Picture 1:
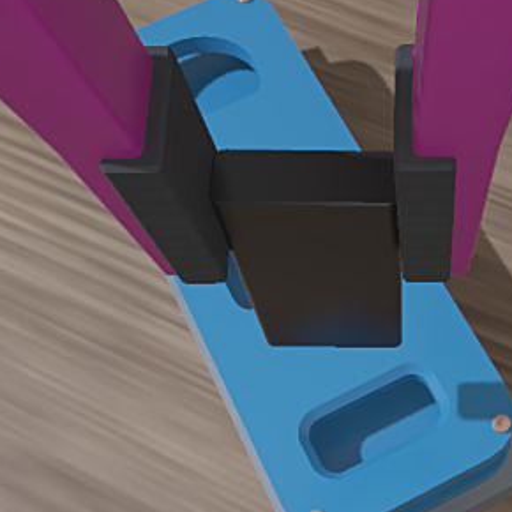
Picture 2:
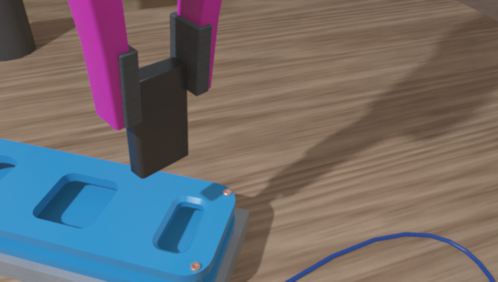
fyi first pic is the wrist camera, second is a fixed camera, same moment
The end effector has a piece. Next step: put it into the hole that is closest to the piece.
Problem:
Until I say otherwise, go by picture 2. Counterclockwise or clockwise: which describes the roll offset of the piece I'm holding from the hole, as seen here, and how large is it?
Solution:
Clockwise, 28°.
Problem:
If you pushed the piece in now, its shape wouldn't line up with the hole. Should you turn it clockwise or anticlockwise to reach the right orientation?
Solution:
Turn it anticlockwise.
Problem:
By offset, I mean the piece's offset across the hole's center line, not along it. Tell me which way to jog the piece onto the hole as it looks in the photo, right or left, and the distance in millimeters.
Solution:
Right, 5.9 millimeters
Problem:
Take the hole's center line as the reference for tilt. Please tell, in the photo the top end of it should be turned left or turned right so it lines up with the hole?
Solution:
left
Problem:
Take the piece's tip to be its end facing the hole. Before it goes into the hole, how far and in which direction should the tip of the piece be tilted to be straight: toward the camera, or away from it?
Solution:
3° away from the camera
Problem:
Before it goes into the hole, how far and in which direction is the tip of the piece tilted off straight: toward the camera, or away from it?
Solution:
3° toward the camera
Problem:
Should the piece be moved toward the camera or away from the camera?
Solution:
toward the camera
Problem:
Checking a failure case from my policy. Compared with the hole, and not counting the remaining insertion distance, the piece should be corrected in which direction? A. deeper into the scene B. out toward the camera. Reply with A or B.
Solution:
B
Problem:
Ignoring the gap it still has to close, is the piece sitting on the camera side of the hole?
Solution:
No
